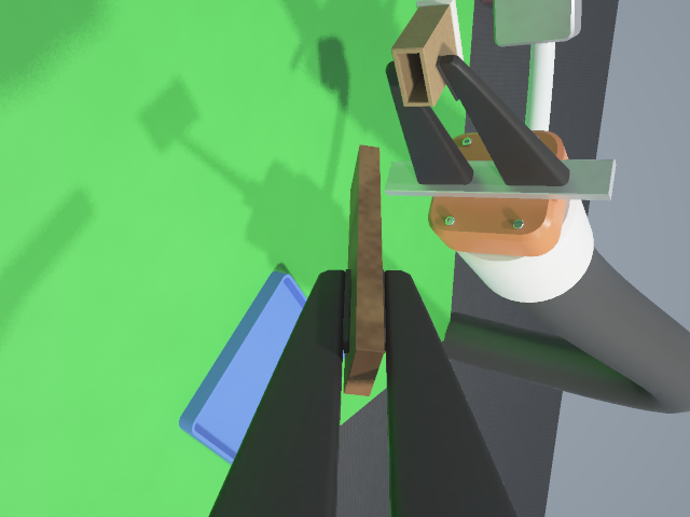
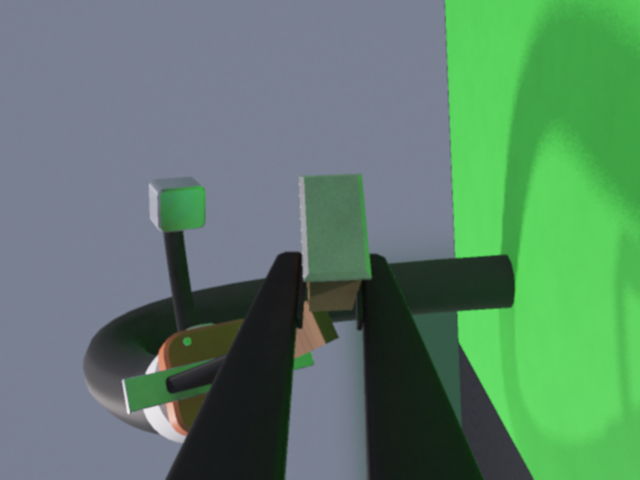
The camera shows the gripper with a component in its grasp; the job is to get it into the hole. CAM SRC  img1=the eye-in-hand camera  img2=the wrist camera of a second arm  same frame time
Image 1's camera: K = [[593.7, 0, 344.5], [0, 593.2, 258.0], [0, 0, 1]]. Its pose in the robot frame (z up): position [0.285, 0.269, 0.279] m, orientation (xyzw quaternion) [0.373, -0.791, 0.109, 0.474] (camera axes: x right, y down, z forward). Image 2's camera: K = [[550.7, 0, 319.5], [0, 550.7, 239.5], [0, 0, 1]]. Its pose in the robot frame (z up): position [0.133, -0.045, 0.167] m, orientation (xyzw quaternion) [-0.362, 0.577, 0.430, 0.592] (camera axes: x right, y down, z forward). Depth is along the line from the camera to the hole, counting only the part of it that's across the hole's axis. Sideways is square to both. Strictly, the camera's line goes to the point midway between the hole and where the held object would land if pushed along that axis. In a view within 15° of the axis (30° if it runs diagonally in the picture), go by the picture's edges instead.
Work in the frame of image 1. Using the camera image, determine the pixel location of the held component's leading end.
x=364, y=168
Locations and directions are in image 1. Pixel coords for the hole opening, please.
x=412, y=78
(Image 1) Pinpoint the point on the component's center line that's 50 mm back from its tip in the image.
x=363, y=287
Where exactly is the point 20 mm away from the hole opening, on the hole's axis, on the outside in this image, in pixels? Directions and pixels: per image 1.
x=393, y=111
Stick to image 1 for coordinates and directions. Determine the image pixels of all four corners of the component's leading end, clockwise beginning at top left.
x=359, y=144, x=379, y=147, x=369, y=191, x=350, y=189
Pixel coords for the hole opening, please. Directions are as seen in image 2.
x=328, y=271
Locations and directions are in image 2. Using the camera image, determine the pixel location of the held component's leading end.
x=323, y=319
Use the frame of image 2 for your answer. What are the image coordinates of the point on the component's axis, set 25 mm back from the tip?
x=298, y=333
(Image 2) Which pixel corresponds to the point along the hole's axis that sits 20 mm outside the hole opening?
x=325, y=291
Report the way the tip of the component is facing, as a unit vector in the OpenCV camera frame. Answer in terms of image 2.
[0.40, -0.35, -0.85]
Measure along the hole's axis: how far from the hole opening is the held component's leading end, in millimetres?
48 mm
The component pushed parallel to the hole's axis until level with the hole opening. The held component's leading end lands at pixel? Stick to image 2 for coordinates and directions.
x=328, y=278
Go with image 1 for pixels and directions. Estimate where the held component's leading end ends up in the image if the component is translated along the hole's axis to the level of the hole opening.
x=414, y=84
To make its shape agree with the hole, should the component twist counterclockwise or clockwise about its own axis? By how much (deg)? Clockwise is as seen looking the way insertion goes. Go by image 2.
Counterclockwise, 23.7 deg
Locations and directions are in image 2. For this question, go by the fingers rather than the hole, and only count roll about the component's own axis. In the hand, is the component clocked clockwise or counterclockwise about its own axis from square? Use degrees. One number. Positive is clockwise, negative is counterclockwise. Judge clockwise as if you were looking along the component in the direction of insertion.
9.9
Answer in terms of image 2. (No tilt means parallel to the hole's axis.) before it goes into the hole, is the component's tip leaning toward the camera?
no
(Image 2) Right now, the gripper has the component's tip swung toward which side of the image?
Right
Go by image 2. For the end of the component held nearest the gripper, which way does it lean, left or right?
left
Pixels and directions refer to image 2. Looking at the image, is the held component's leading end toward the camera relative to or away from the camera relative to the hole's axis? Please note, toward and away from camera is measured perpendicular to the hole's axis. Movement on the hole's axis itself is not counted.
Toward
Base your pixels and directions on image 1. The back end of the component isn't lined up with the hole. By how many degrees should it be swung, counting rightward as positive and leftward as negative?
-16.9°
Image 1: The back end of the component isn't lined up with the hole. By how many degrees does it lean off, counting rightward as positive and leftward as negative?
+16.9°
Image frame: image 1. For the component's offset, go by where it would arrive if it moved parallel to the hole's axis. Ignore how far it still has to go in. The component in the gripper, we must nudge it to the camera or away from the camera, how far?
To the camera, 2 mm.
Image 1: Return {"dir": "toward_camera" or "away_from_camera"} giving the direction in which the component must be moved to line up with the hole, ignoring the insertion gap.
{"dir": "toward_camera"}
